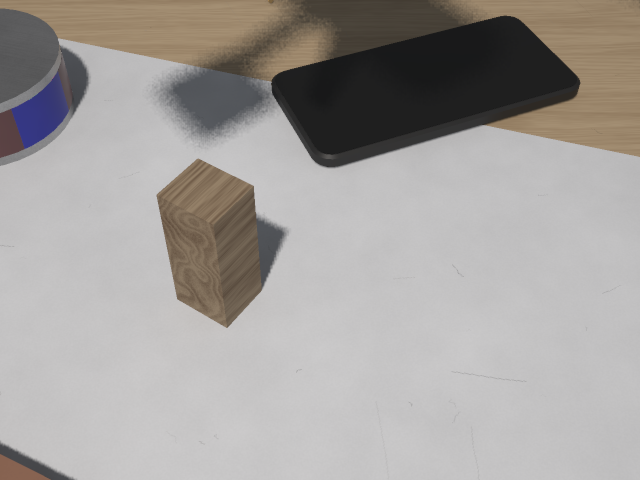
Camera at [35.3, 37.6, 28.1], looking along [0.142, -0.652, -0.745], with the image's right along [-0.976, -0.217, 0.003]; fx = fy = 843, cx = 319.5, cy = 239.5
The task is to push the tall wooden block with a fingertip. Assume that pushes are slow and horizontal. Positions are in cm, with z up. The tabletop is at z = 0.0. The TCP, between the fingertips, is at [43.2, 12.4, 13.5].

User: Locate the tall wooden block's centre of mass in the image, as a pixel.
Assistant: [212, 246]
